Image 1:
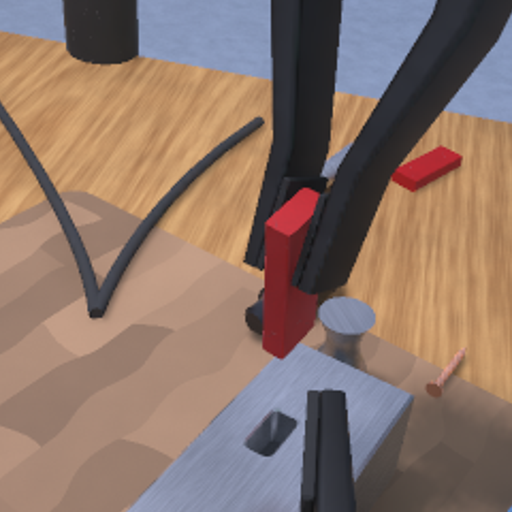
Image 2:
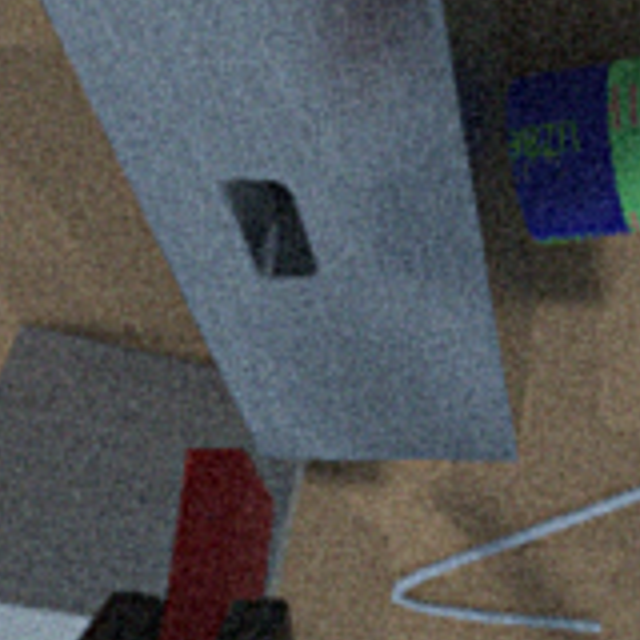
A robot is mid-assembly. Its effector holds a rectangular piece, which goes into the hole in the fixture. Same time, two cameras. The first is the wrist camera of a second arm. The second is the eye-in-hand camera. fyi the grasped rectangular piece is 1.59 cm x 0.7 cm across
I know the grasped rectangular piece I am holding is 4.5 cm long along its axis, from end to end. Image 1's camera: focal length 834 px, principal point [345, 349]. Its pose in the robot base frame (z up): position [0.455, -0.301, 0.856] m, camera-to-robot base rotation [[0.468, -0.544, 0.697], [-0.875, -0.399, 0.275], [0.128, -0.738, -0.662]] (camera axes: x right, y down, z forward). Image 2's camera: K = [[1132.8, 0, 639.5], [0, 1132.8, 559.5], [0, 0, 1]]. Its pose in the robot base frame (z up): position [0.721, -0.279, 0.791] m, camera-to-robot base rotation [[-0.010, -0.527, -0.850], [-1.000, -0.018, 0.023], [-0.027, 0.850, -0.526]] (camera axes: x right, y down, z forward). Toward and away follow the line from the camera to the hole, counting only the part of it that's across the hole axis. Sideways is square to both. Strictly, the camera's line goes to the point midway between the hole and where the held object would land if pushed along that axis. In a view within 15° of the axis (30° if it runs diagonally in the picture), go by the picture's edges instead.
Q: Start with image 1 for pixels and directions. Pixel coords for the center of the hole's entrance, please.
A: [272, 431]

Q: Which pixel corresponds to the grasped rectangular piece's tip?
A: [288, 335]

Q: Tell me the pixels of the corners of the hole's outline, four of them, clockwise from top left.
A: [274, 407], [300, 420], [269, 457], [242, 443]

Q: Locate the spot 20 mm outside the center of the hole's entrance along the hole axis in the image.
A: [276, 385]

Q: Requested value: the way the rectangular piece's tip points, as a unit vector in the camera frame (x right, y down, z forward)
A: [-0.10, 0.62, 0.78]

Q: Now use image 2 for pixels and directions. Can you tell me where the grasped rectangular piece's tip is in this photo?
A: [233, 477]

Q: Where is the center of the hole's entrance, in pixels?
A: [271, 234]

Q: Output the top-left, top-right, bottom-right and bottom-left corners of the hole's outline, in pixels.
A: [219, 182], [286, 183], [319, 281], [258, 280]

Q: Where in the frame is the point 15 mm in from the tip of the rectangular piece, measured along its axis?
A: [218, 589]

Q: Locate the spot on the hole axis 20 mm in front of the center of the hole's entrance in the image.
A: [242, 338]

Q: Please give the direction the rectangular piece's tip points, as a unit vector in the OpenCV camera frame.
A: [-0.02, -0.92, 0.39]

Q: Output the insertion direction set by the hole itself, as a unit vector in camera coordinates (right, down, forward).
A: [0.03, -0.85, 0.53]

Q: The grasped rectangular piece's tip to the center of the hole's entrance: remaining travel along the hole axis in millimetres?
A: 41.8 mm

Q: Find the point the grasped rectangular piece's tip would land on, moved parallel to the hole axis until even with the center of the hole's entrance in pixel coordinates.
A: [295, 243]

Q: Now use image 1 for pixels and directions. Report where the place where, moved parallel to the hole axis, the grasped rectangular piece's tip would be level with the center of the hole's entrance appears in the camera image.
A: [277, 439]

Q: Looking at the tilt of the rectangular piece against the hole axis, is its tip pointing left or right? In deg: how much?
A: 2° right

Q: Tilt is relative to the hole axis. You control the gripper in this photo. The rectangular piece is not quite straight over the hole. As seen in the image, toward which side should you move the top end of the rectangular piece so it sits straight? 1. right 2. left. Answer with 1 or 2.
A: 1

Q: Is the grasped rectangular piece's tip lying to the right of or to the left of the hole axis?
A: right

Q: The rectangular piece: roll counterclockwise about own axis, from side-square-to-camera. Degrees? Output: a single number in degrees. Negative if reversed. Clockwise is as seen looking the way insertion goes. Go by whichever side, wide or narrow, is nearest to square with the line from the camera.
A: -32

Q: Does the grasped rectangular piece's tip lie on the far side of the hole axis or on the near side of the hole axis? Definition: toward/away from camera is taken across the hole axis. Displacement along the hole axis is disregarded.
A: near side

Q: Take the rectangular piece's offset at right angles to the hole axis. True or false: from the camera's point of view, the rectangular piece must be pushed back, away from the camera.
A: True

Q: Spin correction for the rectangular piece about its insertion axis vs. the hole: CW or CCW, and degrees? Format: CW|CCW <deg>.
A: CCW 4

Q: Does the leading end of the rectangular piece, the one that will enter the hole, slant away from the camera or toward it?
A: away

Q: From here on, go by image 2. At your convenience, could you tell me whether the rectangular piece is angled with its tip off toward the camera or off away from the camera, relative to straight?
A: Toward

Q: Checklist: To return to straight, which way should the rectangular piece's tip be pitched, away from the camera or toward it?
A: The tip should be pitched 7° away from the camera.
